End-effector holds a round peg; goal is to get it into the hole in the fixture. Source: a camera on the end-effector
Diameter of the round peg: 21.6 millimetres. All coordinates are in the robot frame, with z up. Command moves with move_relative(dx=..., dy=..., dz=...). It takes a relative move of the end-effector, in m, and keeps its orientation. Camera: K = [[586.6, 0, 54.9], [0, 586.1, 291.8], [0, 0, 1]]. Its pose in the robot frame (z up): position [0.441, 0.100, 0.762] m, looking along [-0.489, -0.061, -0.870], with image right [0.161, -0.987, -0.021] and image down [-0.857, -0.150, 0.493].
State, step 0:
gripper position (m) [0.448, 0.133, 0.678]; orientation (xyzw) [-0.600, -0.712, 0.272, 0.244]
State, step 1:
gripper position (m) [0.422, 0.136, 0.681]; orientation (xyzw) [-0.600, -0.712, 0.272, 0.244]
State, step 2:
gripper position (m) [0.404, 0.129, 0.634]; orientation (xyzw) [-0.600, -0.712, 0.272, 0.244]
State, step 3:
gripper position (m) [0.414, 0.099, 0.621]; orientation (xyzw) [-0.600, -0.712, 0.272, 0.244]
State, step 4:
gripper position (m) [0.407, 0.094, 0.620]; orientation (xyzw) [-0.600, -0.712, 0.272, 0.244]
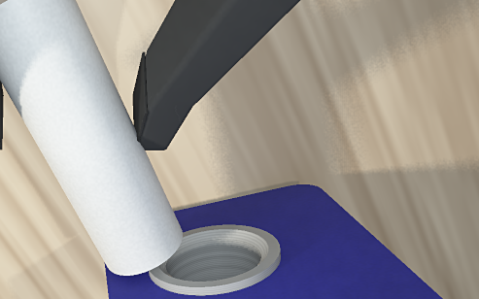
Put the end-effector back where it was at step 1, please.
move_relative(dx=0.015, dy=0.042, dz=0.061)
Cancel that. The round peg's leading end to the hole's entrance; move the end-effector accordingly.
move_relative(dx=0.004, dy=-0.016, dz=0.006)
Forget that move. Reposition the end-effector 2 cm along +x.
move_relative(dx=0.020, dy=0.000, dz=0.000)
